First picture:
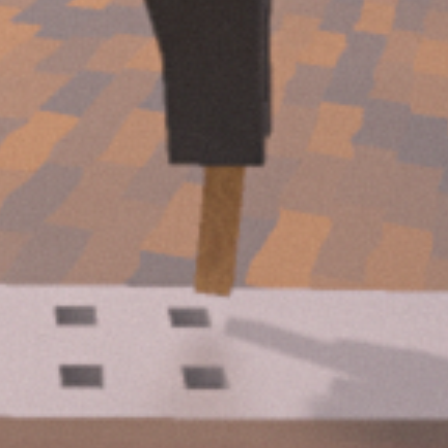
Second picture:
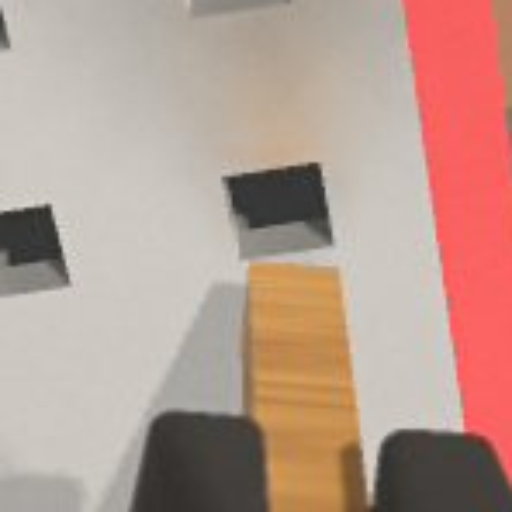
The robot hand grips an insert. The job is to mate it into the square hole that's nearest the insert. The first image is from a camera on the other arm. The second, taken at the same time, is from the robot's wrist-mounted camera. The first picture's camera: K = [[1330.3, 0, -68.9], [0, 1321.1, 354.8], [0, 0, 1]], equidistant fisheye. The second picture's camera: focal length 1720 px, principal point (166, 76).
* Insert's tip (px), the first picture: (213, 287)
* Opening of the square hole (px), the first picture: (189, 317)
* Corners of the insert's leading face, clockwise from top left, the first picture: (200, 278), (231, 282), (227, 297), (195, 293)
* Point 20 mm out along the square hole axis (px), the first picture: (197, 229)
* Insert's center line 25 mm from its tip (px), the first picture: (224, 174)
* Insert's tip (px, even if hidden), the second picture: (289, 298)
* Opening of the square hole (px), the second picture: (278, 212)
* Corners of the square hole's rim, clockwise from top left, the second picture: (221, 177), (319, 161), (334, 246), (238, 261)
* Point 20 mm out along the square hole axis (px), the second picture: (288, 345)
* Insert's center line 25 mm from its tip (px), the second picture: (303, 493)
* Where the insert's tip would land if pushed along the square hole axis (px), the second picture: (285, 255)
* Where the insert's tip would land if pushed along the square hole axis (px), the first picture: (210, 317)
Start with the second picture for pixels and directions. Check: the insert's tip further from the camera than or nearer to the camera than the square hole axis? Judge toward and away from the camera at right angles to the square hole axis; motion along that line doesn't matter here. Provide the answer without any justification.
Further
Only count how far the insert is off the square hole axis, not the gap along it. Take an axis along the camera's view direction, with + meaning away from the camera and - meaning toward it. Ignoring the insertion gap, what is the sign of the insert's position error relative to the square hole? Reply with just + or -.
+
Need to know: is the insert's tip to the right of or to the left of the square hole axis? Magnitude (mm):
Right, 0.4 mm
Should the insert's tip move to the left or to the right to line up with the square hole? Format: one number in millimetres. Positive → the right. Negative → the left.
-0.4
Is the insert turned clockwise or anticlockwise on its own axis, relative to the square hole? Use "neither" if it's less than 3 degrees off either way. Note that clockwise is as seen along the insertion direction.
Clockwise
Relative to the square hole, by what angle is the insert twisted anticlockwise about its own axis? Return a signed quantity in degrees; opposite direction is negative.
-15
